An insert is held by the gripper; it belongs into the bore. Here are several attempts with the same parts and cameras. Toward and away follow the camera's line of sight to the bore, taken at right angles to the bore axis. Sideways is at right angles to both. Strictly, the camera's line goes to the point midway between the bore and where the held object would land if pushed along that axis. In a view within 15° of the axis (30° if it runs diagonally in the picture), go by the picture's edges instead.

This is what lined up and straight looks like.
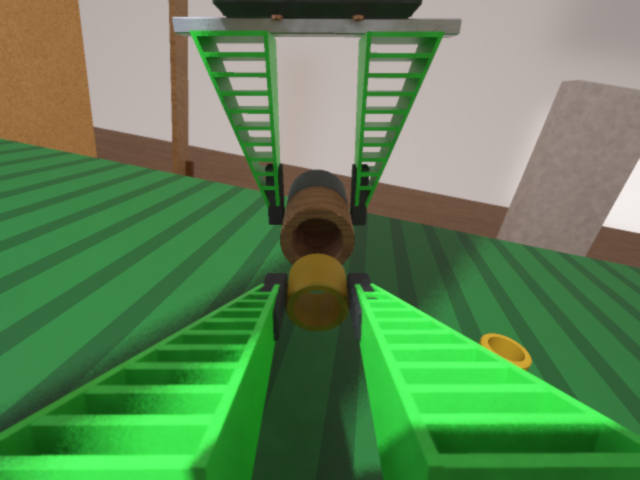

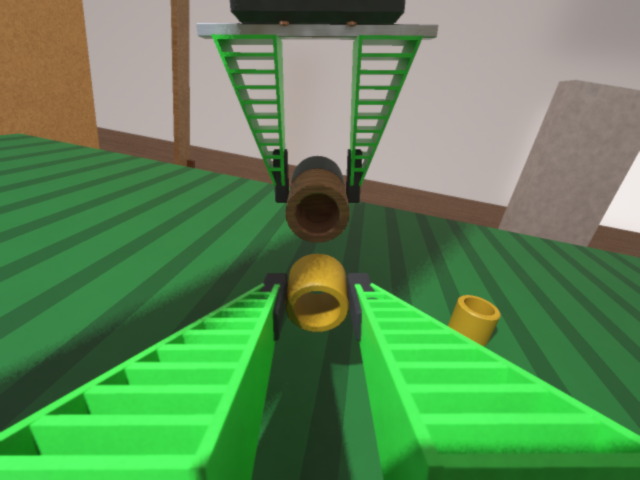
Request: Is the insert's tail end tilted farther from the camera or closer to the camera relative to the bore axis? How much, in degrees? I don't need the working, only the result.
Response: 0.0°
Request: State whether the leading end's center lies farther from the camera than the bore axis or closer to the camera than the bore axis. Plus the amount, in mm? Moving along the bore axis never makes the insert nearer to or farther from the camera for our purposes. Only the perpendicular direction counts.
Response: 0 mm

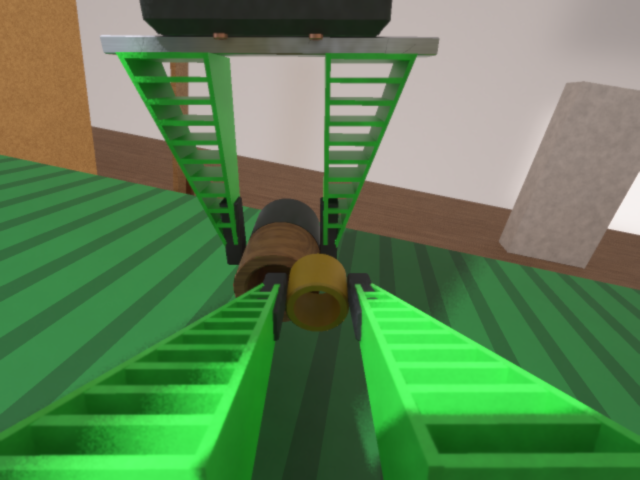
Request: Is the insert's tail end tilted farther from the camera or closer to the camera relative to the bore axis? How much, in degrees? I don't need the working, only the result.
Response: Farther, 0.1°
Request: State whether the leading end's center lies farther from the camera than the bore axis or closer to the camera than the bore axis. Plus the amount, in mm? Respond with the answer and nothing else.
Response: Closer, 10 mm

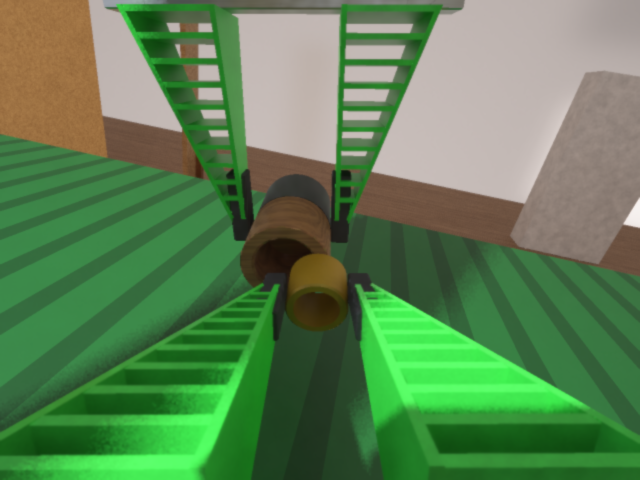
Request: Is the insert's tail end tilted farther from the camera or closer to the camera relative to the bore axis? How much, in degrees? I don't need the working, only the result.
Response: 0.0°
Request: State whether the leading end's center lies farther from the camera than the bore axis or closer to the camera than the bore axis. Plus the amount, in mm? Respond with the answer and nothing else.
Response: Farther, 3 mm

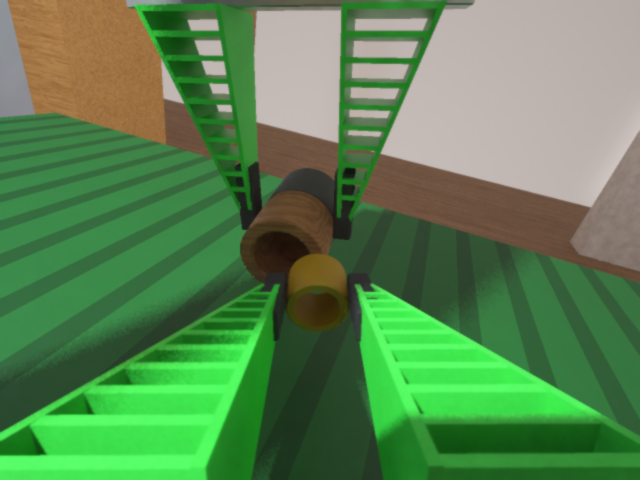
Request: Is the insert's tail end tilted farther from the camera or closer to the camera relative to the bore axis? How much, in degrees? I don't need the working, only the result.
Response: Closer, 6.6°

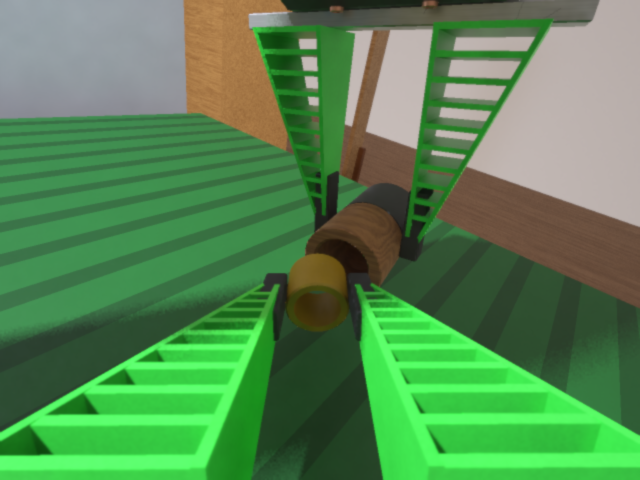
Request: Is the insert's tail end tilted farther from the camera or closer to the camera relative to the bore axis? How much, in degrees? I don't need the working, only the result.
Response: Closer, 18.6°
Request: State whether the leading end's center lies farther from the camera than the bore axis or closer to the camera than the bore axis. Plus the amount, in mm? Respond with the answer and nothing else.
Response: Farther, 3 mm

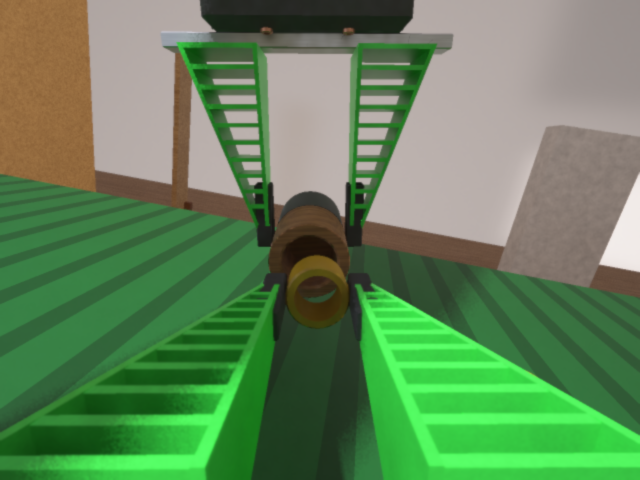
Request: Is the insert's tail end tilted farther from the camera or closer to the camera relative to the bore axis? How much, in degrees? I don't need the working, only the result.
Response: Closer, 13.2°
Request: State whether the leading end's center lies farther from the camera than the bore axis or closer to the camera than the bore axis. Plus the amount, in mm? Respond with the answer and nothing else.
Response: Farther, 3 mm
